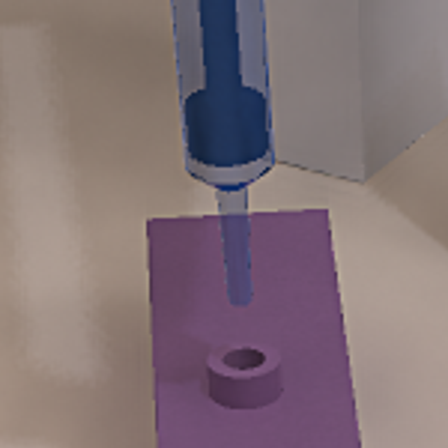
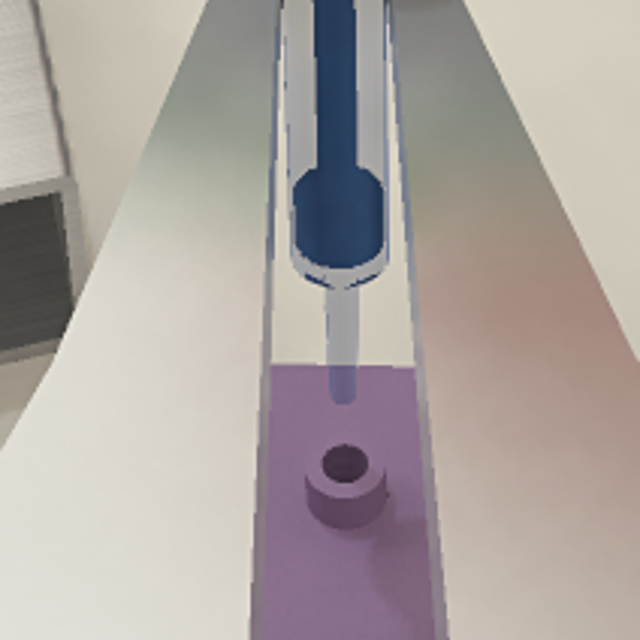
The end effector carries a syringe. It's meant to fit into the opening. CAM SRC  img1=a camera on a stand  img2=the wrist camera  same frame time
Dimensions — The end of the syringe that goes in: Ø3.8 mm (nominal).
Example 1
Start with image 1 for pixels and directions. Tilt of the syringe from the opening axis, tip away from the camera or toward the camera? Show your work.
Tip at [240, 300]
30 mm back along its center line: [223, 84]
If it were straight, that would be at [227, 80]
The difference has a component of 2.9 px toward the camera
At about 3.61 px/mm, that's 2.9 / 3.61 = 0.8 mm
Its tail end leans asin(0.8 / 30) = 2° that way, so its tip points away from the camera
Answer: away

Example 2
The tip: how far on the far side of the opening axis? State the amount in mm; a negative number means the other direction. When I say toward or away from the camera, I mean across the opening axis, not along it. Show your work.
Image 1: tip at [240, 300], opening at [244, 359]
Image 2: tip at [343, 394], opening at [345, 463]
Let g be the gap along the axis, d the offset away from image 1's camera, and s the offset to the right in image 1
s ≈ 0.0 mm
In image 1 it looks 7.3 mm out along the axis: 0.87 g + 0.5 d = 7.3
In image 2 it looks 6.9 mm out along the axis: 0.68 g - 0.73 d + 0.07 s = 6.9
Solving: g = 9.0 mm, d = -1.1 mm
Answer: -1.1
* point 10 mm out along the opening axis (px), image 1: [239, 289]
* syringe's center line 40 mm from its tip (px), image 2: [336, 92]
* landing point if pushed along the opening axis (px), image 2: [345, 455]
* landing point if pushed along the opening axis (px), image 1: [244, 363]

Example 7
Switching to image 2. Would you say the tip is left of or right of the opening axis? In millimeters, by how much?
right, 0.1 mm
